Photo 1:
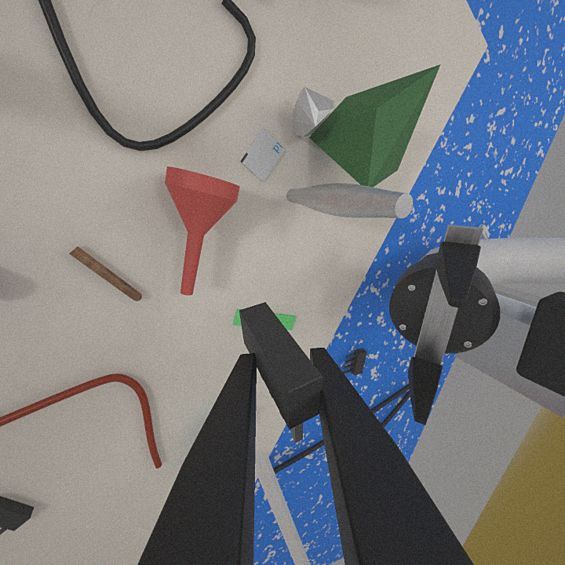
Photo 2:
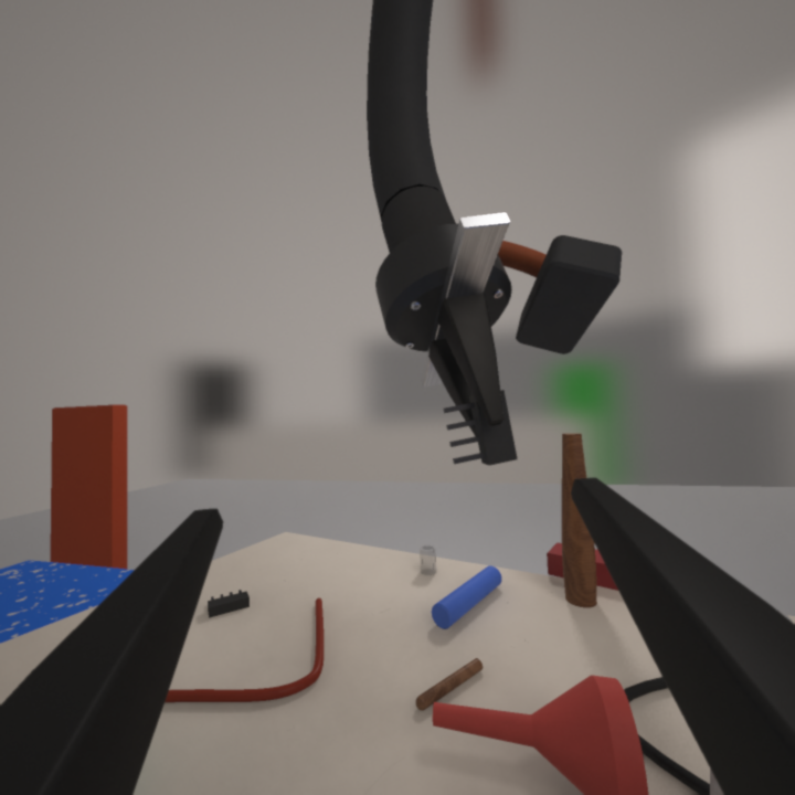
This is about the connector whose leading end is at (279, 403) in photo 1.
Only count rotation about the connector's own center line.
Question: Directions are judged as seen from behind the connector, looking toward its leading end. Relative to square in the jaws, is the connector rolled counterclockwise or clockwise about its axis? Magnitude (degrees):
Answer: 23° counterclockwise
